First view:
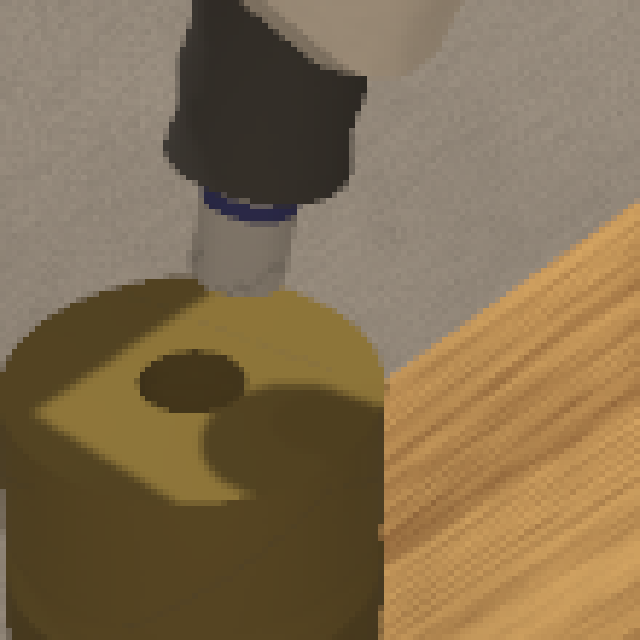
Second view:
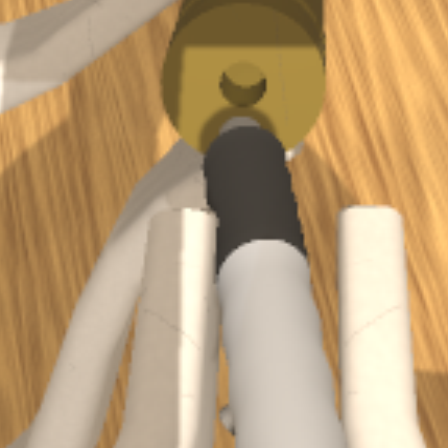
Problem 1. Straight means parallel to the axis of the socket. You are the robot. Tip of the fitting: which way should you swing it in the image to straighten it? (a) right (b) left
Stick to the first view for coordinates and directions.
a
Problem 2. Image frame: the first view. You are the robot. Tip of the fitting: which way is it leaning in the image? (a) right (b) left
b
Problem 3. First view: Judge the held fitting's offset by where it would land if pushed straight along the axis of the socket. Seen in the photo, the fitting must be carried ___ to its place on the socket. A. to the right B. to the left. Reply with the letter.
B
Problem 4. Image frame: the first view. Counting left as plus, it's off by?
-1.8 mm
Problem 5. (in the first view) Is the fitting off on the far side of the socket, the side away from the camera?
No
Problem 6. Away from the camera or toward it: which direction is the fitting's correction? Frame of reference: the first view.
Away from the camera.
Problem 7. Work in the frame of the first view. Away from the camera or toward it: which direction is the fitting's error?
Toward the camera.
